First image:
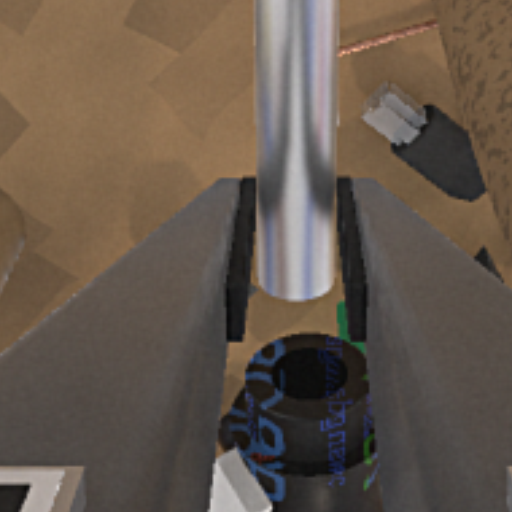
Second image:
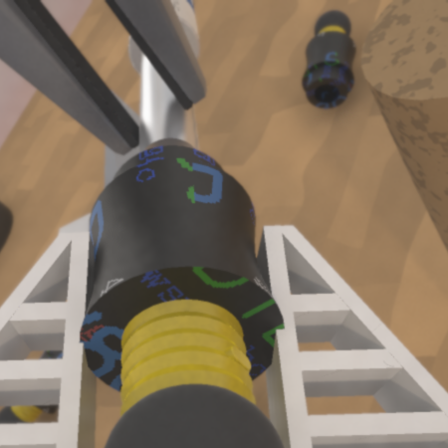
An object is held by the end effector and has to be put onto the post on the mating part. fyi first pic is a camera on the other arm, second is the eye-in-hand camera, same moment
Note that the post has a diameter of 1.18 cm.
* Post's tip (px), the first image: [296, 277]
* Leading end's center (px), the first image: [308, 373]
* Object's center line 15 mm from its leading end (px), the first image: [310, 446]
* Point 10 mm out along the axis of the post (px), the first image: [296, 330]
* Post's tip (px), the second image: [170, 165]
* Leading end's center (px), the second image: [170, 198]
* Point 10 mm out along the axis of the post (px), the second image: [171, 196]
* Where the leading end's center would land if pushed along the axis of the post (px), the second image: [167, 148]
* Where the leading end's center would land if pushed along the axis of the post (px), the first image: [309, 289]
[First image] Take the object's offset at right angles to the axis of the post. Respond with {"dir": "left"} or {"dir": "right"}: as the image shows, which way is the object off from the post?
{"dir": "right"}
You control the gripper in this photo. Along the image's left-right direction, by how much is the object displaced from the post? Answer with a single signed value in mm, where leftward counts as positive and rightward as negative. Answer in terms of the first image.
-2 mm
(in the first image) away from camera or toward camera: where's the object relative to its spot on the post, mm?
toward camera, 3 mm
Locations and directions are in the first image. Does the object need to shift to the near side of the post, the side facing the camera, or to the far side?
far
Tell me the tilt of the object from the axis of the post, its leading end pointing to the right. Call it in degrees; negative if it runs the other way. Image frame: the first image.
-1
